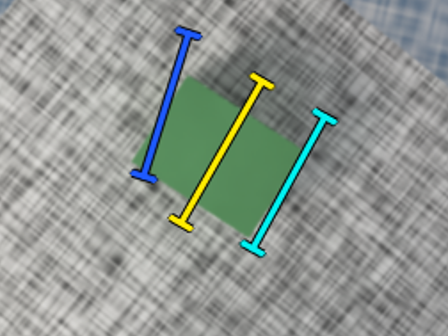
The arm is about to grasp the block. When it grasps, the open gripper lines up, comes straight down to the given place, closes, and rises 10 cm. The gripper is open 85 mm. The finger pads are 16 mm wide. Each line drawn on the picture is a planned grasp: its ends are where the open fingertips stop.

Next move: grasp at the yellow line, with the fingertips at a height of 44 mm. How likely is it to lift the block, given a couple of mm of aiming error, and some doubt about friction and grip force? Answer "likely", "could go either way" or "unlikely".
likely
